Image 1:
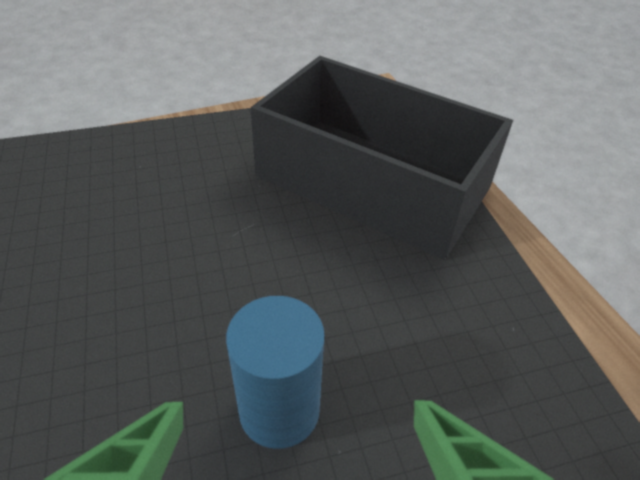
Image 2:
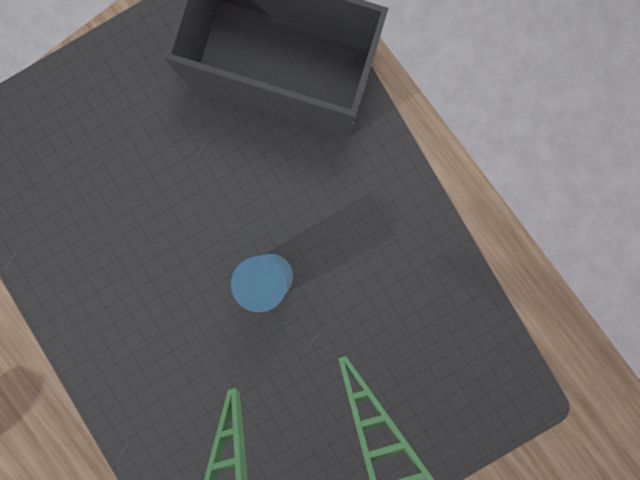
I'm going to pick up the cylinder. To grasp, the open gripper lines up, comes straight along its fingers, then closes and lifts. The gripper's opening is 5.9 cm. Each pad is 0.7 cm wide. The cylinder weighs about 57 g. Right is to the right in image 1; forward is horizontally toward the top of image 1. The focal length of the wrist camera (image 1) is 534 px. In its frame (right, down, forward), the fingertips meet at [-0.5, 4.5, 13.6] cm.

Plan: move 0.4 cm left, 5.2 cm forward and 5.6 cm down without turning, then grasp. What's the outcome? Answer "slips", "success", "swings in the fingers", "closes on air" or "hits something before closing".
success
